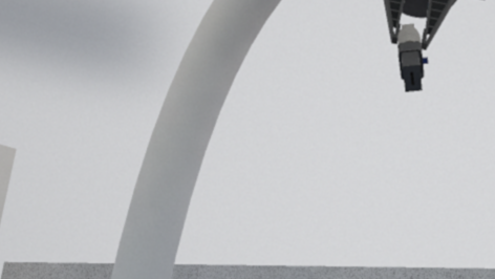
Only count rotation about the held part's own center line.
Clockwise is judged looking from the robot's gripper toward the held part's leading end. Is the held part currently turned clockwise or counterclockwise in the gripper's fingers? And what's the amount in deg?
Clockwise, 16°

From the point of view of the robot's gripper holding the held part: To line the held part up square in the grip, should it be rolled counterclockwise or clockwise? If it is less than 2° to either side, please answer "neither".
Counterclockwise
